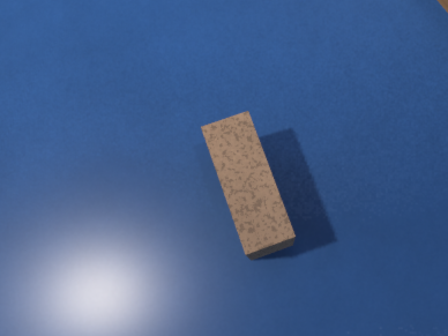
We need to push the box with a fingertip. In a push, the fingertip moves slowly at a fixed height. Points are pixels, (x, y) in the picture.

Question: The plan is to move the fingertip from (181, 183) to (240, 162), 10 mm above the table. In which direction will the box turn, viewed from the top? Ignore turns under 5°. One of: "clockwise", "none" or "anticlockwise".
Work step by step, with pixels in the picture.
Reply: In the picture, it goes mostly right.
The center of mass is at (249, 189). Projected to the push's height, it's at (251, 193).
The push's line passes above the center of mass.
Pushing right, above the center of mass, turns it clockwise.
Answer: clockwise
